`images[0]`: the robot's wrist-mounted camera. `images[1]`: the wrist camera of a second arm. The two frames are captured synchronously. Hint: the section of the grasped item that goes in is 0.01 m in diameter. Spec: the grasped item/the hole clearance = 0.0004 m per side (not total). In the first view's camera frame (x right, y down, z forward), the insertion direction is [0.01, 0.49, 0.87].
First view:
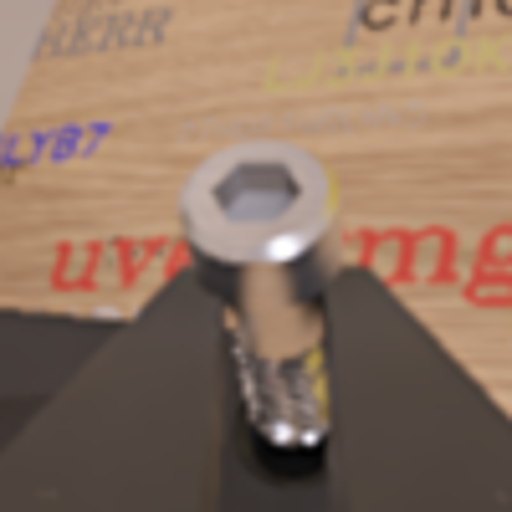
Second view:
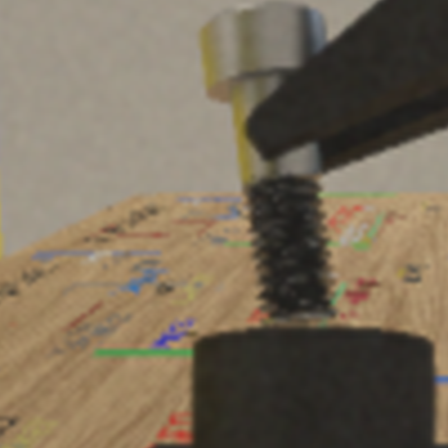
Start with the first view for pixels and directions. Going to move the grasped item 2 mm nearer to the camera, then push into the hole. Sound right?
Not yet. Tilt the grasped item's rear end 7 degrees to the right and 8 degrees nearer to the camera, pivoting on its tip. Then make that move, and guide it straight in.
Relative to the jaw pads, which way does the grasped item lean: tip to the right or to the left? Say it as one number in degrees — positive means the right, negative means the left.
6
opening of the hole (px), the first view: [294, 431]
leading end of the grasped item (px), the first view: [295, 409]
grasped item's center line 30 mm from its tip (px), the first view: [265, 243]
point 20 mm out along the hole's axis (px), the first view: [296, 353]
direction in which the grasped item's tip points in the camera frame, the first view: [0.12, 0.61, 0.79]
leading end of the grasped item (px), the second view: [300, 322]
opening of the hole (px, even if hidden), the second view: [313, 346]
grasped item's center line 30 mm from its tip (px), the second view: [268, 78]
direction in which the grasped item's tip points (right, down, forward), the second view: [0.13, 0.99, 0.05]
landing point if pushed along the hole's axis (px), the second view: [300, 346]
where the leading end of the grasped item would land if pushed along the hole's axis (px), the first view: [294, 419]
